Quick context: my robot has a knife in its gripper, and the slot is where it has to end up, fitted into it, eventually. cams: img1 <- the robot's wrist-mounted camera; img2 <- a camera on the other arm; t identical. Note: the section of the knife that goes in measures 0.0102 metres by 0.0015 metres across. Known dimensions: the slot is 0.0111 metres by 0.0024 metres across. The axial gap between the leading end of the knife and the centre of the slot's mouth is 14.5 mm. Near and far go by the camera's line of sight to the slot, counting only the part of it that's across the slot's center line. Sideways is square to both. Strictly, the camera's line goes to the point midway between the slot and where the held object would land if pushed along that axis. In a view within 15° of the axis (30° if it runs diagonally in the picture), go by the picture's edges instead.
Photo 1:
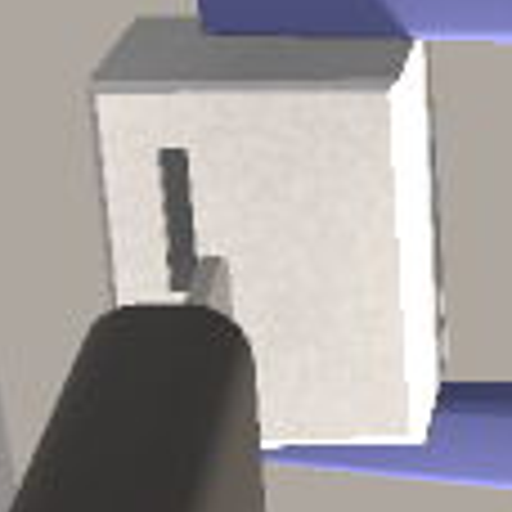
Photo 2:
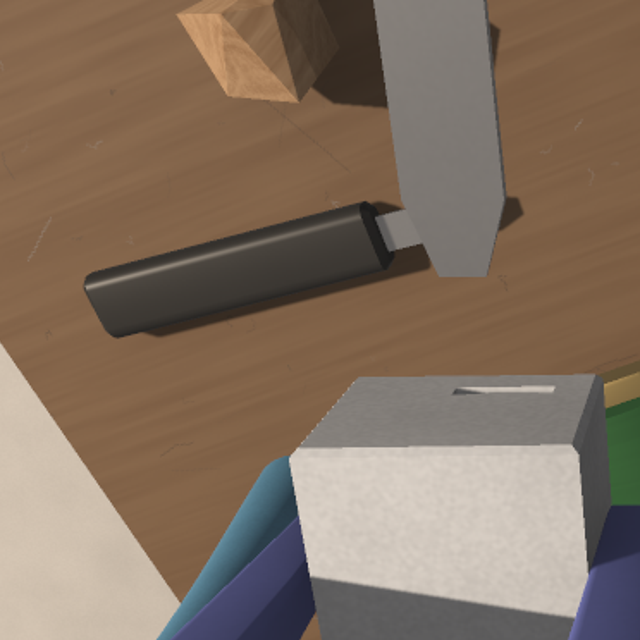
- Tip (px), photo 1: [226, 296]
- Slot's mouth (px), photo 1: [177, 219]
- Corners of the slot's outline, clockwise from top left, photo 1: [154, 147], [186, 147], [200, 290], [168, 291]
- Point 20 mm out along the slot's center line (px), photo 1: [134, 294]
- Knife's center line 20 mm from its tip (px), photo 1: [199, 378]
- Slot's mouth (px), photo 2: [504, 390]
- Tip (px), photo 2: [463, 275]
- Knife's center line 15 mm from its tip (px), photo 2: [445, 126]
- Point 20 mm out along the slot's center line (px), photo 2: [485, 210]
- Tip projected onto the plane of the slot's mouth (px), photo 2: [478, 407]
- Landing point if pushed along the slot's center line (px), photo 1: [253, 242]
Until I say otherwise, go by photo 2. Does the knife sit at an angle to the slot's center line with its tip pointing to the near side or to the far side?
Far side
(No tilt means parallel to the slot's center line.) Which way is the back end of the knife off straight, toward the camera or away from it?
Toward the camera, by 3°.
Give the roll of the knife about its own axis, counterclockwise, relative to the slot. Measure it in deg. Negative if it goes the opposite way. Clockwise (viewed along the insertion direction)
-1
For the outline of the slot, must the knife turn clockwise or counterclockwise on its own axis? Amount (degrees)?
Counterclockwise, 1°
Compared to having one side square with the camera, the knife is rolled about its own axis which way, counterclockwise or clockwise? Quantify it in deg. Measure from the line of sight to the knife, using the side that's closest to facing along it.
Clockwise, 14°
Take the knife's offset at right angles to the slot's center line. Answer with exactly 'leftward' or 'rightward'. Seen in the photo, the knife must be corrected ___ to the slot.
rightward
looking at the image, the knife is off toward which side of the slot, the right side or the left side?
the left side
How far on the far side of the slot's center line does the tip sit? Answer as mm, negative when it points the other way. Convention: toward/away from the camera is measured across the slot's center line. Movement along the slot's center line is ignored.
-5
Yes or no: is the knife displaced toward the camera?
Yes
